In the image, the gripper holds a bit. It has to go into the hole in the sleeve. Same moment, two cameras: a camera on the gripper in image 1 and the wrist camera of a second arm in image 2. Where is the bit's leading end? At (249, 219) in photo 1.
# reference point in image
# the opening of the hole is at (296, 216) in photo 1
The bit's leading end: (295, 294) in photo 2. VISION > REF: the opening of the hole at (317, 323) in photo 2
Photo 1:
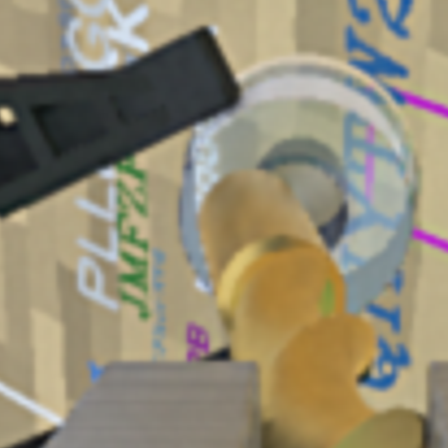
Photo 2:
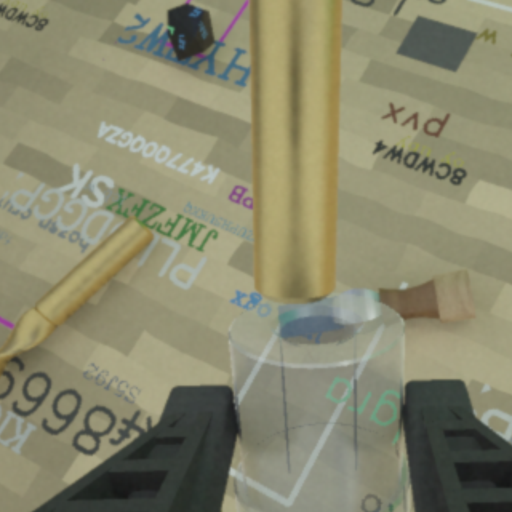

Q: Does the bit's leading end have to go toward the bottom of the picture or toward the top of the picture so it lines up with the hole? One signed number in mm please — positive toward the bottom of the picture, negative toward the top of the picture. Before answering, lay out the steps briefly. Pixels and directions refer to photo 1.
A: Leading end at (249, 219), hole at (296, 216)
Gap along the axis ≈ 6.3 mm
Pushed straight in, it lands at (252, 210)
Its miss has a component of 5.8 px toward the top of the picture
Scale that way ≈ 9.11 px/mm
Offset = 5.8 / 9.11 = 0.6 mm
Answer: 0.6
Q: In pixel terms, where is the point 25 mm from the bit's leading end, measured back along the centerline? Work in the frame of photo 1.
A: (266, 260)
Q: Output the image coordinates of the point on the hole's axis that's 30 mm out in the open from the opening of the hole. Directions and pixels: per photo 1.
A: (289, 264)
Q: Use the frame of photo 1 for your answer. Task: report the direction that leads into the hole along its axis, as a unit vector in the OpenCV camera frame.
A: [0.00, -0.25, 0.97]
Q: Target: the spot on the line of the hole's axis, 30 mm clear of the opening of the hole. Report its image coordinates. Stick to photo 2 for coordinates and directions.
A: (309, 110)
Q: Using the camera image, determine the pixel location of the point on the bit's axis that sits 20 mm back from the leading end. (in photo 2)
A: (295, 143)
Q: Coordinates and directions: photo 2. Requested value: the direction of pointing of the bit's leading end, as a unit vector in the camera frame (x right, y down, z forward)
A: [-0.04, 0.95, 0.32]
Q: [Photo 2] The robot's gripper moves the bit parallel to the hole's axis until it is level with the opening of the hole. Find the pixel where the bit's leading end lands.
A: (297, 336)
